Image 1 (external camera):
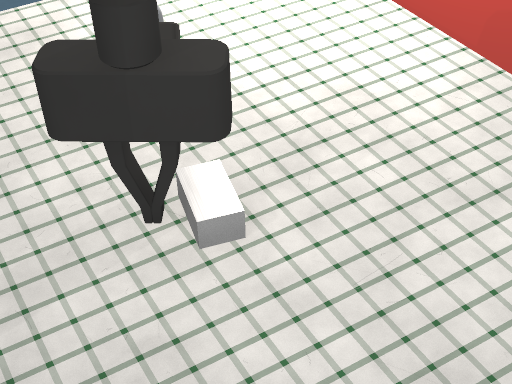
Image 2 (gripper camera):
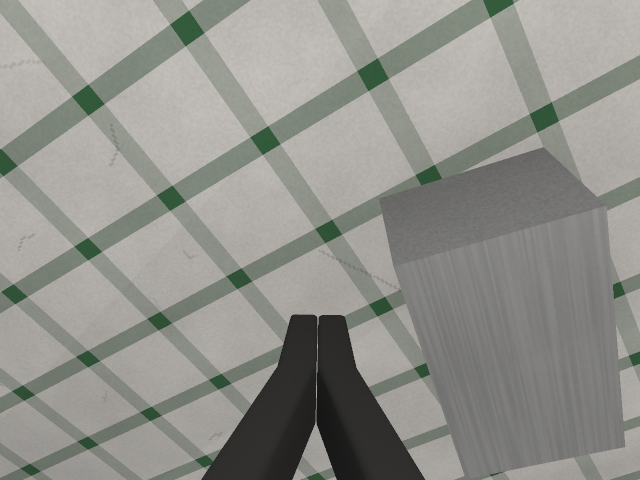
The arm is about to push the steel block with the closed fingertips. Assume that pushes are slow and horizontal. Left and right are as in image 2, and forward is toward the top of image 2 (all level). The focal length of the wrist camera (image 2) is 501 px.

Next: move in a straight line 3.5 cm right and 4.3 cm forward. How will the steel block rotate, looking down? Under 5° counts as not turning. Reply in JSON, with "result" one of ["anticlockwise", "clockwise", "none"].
{"result": "clockwise"}

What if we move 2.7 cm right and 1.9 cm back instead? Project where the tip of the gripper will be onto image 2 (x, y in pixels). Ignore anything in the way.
(411, 397)
